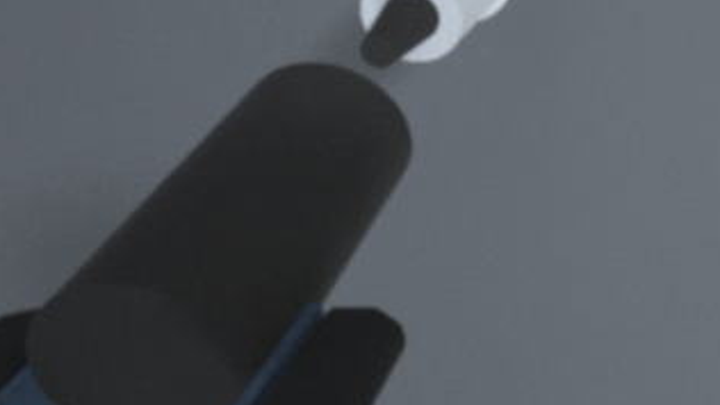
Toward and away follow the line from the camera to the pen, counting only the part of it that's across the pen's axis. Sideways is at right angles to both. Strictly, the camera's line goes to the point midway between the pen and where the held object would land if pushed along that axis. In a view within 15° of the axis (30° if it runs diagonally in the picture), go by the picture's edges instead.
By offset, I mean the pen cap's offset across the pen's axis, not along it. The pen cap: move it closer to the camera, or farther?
Closer

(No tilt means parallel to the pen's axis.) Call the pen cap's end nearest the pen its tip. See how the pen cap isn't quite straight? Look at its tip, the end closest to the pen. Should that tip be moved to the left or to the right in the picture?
Right

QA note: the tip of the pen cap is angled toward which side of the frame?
Left

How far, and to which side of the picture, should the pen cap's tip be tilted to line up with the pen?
2.4° to the right

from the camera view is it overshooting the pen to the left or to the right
to the right

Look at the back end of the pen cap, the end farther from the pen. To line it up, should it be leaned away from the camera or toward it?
Toward it
